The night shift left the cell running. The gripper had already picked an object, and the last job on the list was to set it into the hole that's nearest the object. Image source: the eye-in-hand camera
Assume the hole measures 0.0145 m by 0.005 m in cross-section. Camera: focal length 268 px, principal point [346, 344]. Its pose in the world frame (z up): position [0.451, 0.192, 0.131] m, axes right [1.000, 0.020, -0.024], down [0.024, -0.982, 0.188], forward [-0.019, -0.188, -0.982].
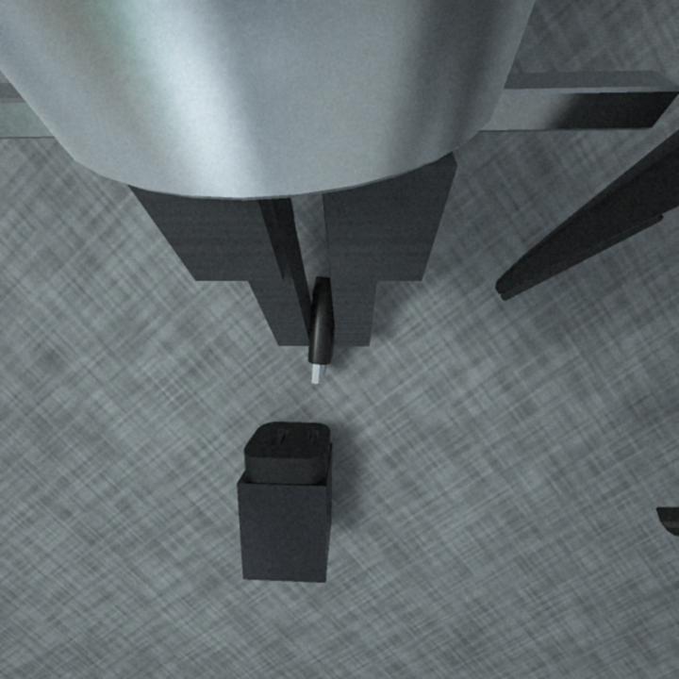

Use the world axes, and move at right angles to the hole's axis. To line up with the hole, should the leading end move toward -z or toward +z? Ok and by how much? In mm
0.5 mm -z

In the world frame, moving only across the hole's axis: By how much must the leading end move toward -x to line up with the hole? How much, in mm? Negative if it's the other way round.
3.2

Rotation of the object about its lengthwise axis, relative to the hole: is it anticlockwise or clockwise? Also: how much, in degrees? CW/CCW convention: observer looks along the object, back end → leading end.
0 degrees

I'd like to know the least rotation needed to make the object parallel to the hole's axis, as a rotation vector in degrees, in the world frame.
[-1, 0, 4]

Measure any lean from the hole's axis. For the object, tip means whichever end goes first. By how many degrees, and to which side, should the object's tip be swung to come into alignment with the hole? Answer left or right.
4 degrees, right

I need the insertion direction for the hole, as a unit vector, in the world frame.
[0.00, -1.00, 0.00]

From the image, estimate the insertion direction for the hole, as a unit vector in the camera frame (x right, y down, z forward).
[-0.02, 0.98, 0.19]

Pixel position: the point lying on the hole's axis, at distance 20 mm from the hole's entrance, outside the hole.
[312, 396]

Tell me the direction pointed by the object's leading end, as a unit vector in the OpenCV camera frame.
[-0.10, 0.97, 0.20]

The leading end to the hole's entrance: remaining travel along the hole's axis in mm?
28.2 mm

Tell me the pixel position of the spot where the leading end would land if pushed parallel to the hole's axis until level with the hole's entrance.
[319, 438]

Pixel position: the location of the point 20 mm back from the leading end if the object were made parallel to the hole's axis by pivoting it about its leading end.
[319, 333]

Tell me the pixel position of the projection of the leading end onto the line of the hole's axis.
[312, 378]
